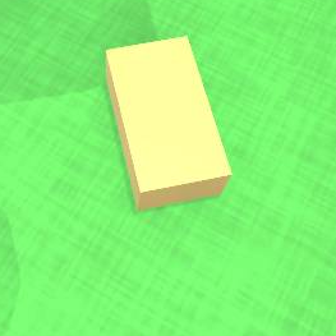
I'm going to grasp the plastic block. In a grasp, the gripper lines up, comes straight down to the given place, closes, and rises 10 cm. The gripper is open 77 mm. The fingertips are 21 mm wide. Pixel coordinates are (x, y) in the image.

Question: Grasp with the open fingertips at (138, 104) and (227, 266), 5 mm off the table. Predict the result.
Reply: A finger hits the plastic block on the way in.
